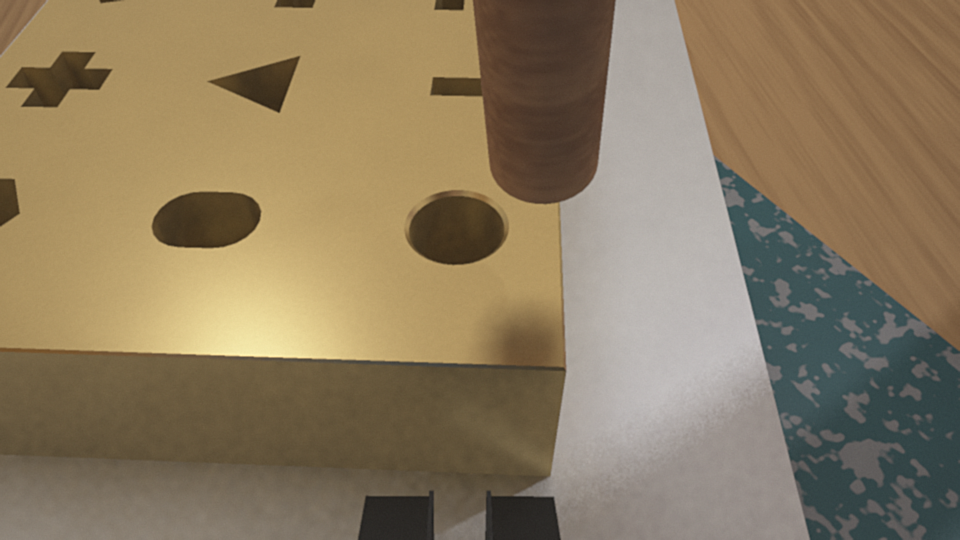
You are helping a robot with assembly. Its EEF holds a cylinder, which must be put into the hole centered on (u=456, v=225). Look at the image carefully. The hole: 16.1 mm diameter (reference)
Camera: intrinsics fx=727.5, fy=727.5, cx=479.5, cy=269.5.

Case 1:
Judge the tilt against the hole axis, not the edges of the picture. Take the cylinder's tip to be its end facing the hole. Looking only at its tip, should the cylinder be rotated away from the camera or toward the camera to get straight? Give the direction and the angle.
Toward the camera, 11°
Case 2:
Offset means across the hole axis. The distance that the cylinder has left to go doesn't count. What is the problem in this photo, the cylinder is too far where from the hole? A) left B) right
B
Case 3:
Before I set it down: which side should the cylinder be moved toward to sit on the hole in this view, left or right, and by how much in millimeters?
Left, 13.0 millimeters
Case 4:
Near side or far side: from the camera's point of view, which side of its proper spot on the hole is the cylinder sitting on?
Near side
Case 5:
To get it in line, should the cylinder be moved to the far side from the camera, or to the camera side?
To the far side from the camera, 7.7 mm.
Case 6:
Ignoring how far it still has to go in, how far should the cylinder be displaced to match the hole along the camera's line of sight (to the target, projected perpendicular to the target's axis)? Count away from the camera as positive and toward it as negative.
+7.7 mm
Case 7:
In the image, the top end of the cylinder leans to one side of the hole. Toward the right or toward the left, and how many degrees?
Toward the left, 4°
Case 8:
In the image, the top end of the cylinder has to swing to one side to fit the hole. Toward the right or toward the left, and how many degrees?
Toward the right, 4°
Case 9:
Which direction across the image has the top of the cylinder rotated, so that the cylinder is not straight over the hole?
Left
